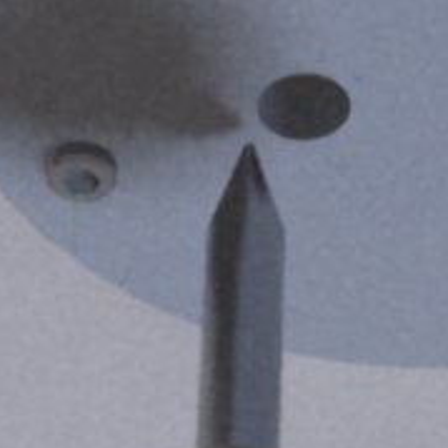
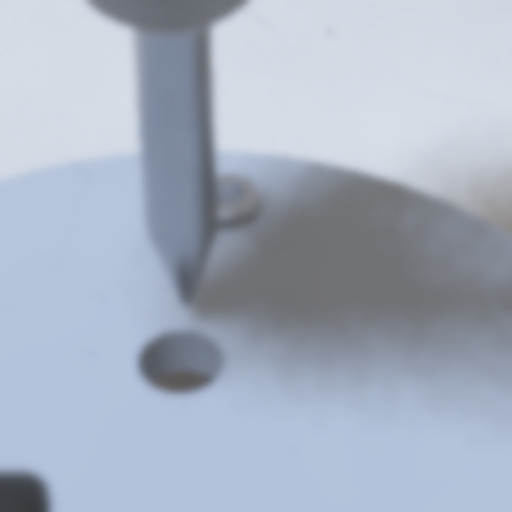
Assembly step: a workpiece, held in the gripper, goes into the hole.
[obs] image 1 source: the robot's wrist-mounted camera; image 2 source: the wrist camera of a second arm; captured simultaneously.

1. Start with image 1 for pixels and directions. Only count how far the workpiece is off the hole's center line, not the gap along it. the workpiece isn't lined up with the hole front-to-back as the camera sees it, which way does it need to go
forward, toward the camera
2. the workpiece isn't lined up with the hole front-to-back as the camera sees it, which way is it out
back, away from the camera
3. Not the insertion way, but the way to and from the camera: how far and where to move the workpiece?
2.1 mm closer to the camera
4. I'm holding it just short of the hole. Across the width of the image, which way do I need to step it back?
To the right.
